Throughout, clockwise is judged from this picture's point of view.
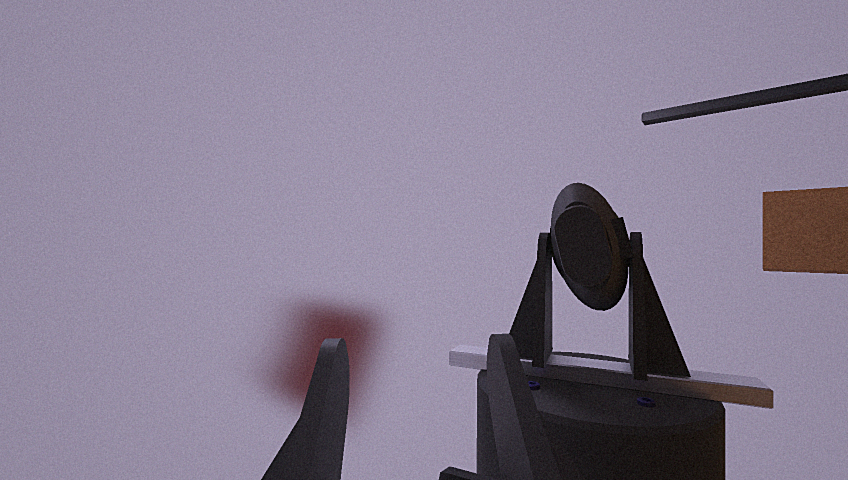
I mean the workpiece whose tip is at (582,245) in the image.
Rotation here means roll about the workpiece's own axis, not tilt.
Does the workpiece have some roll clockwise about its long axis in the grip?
No
